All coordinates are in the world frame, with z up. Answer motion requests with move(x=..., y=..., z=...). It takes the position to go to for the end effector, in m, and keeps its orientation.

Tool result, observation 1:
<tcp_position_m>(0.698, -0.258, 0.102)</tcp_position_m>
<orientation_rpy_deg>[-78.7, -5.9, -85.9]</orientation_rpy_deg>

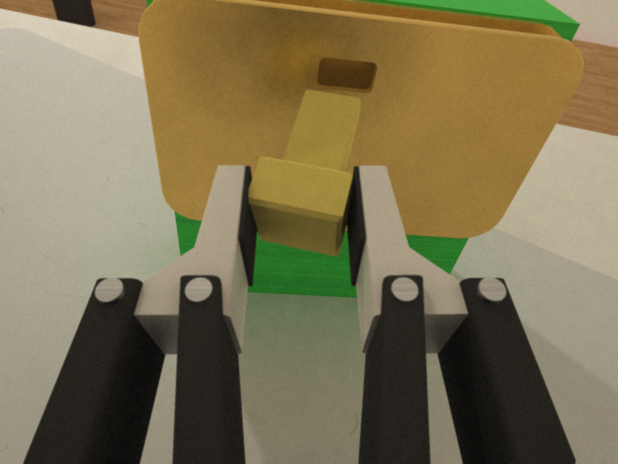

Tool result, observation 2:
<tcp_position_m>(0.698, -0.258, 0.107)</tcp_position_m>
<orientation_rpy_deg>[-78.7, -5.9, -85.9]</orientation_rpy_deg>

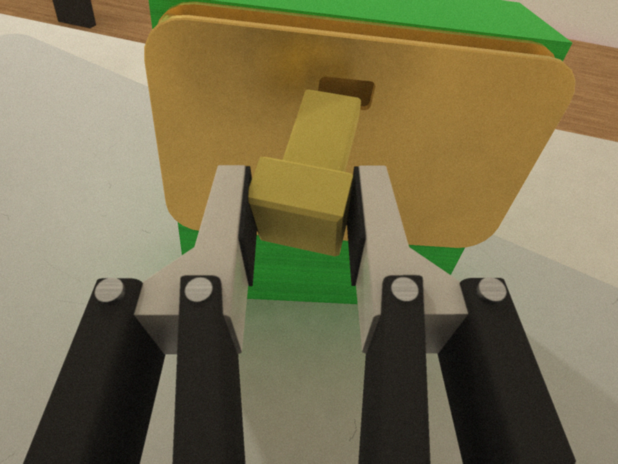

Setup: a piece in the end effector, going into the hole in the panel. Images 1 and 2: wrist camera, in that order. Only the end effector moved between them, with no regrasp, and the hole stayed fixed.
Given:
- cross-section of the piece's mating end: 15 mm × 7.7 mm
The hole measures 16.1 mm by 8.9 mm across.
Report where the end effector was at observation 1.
(0.698, -0.258, 0.102)
